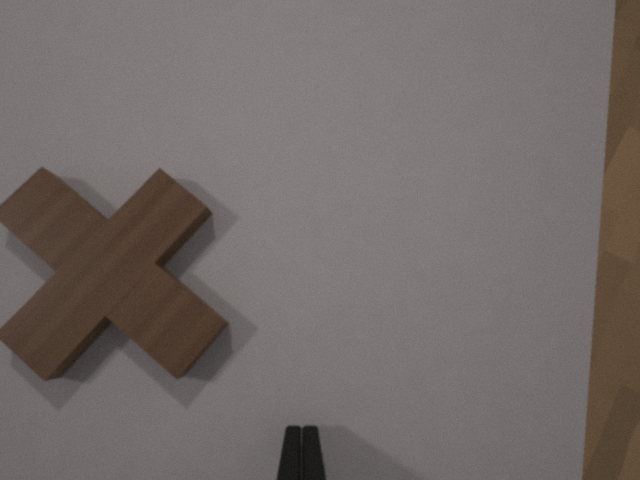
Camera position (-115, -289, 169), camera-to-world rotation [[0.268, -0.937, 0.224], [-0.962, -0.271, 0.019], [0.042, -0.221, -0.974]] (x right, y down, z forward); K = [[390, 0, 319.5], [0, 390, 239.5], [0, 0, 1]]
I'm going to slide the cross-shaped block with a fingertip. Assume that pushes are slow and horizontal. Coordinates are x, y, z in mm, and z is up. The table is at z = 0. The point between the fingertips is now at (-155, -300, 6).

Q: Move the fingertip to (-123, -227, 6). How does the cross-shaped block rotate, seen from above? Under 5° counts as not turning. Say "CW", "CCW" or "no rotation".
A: no rotation
